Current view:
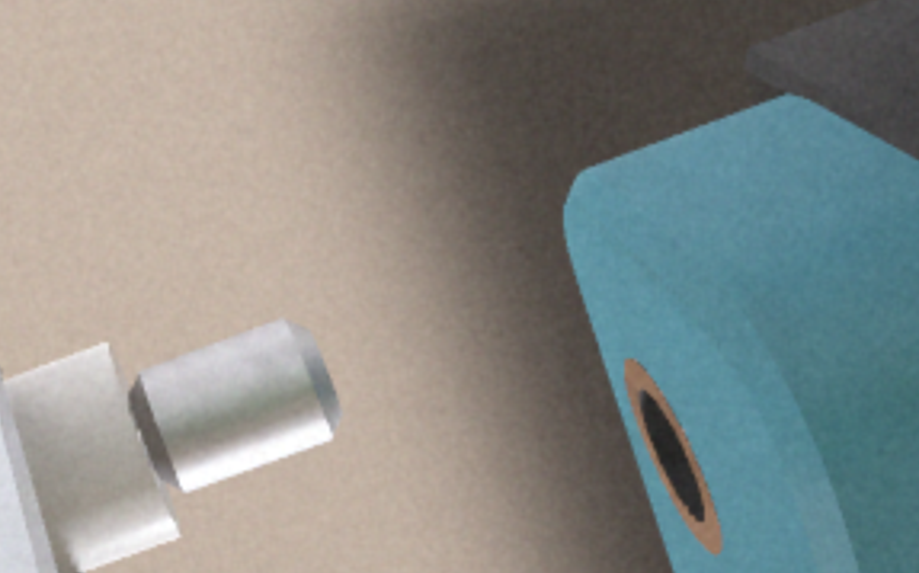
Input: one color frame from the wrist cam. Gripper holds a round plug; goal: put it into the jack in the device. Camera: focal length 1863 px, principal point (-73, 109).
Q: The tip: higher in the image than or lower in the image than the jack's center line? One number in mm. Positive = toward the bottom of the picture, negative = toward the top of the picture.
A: -13
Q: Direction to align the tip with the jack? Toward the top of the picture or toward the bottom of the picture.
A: Down
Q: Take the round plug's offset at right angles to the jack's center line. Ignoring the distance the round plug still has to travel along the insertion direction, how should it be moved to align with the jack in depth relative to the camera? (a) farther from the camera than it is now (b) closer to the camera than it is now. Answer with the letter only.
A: b
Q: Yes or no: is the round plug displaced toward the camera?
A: No
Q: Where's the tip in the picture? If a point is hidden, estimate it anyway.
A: (325, 371)
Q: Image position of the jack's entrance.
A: (671, 454)
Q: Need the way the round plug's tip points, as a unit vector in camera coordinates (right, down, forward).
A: [0.93, -0.36, -0.10]
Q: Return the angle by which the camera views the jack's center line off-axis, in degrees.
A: 79.1
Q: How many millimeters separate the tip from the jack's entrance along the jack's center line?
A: 19 mm
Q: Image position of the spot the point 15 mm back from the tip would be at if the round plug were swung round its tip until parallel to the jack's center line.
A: (131, 442)
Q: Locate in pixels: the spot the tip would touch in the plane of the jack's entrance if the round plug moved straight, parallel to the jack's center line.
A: (583, 276)
